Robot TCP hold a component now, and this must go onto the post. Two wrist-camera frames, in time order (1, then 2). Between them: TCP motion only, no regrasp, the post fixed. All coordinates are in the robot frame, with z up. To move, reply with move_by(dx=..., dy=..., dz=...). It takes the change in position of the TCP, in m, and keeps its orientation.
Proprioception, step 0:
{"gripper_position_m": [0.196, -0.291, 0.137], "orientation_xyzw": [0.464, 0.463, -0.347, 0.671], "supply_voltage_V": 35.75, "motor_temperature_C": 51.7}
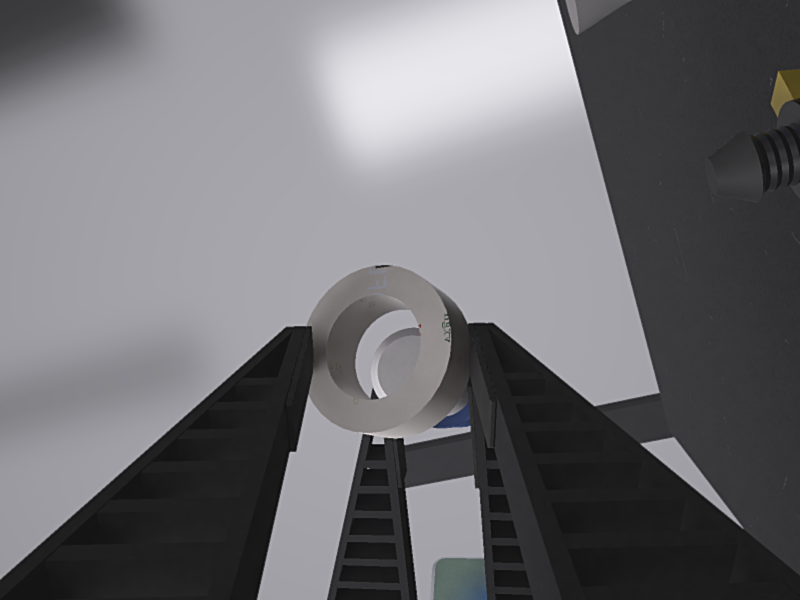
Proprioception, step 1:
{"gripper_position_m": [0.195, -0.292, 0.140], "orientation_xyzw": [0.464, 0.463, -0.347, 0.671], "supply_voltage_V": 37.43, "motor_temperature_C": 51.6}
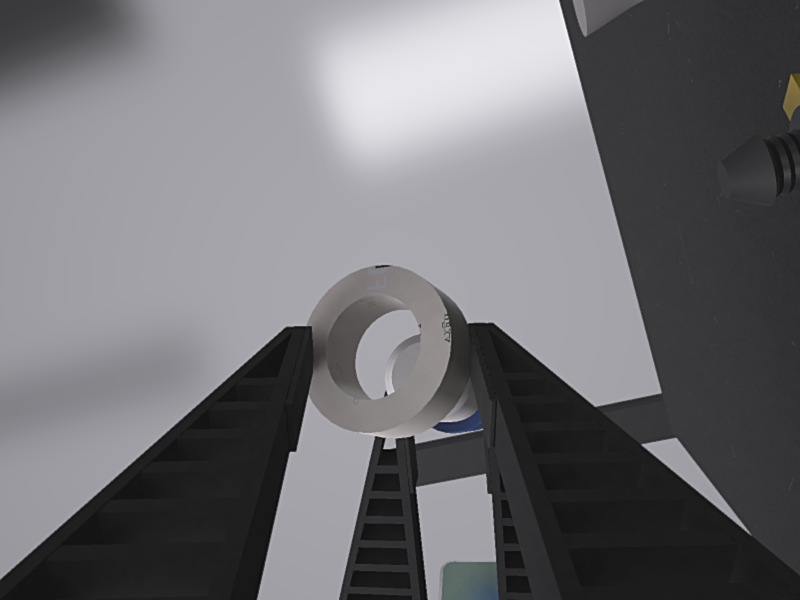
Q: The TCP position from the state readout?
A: [0.195, -0.292, 0.140]
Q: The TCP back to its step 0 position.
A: move_by(dx=0.001, dy=0.001, dz=-0.003)
